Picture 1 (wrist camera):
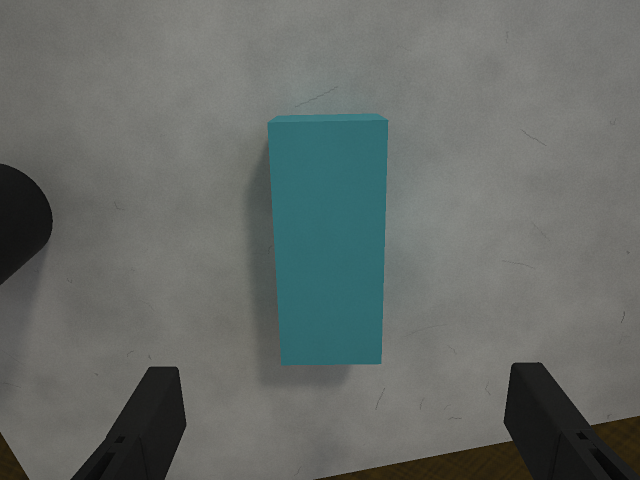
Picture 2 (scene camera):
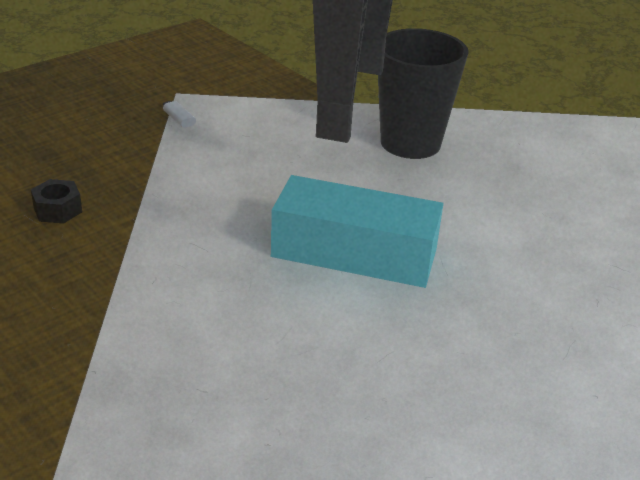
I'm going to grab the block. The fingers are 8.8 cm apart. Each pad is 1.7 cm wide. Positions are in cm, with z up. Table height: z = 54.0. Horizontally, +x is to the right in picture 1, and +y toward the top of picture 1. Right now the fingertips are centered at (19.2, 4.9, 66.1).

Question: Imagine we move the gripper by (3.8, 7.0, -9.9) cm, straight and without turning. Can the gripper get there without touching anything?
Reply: No

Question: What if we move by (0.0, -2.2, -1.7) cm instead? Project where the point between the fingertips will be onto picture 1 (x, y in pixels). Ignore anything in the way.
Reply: (340, 417)

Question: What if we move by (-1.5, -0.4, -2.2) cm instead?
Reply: (295, 361)

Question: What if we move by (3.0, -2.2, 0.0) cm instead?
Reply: (446, 459)

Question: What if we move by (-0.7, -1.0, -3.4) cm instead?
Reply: (321, 353)

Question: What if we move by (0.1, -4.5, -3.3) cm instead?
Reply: (341, 437)

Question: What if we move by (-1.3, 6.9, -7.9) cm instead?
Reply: (305, 113)

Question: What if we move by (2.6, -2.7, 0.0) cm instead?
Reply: (430, 473)

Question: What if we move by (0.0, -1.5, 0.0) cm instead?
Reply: (343, 437)
